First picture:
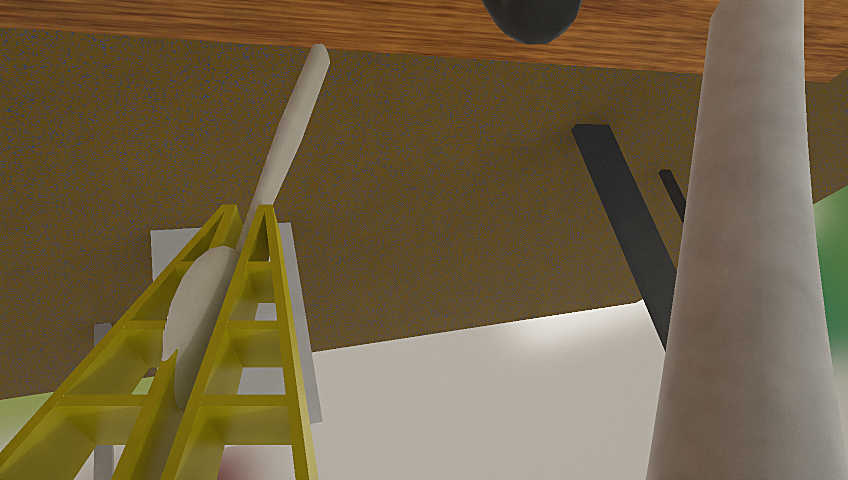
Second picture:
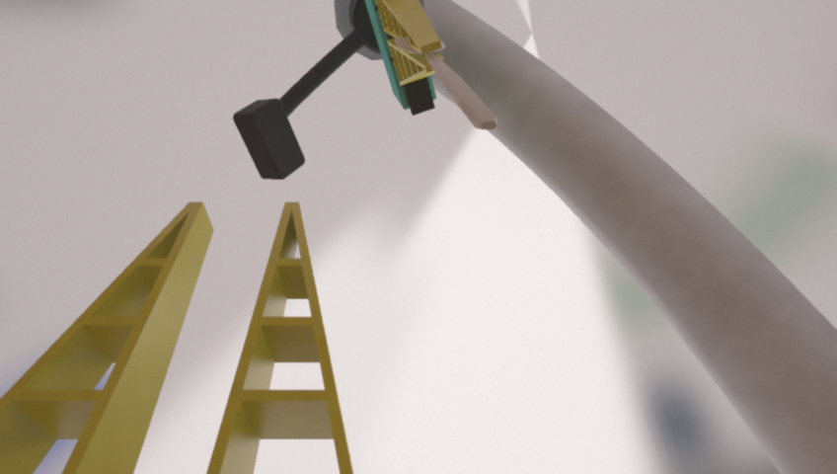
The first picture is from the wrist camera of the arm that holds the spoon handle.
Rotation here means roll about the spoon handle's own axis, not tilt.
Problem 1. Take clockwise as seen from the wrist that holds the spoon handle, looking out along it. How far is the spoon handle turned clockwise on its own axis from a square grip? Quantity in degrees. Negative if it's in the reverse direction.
-17
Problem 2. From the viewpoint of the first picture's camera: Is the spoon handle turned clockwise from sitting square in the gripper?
no
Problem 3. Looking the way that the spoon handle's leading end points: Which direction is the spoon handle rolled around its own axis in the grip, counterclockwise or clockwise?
counterclockwise
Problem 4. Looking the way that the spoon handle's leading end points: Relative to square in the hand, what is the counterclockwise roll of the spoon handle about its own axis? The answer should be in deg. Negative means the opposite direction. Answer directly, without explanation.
17
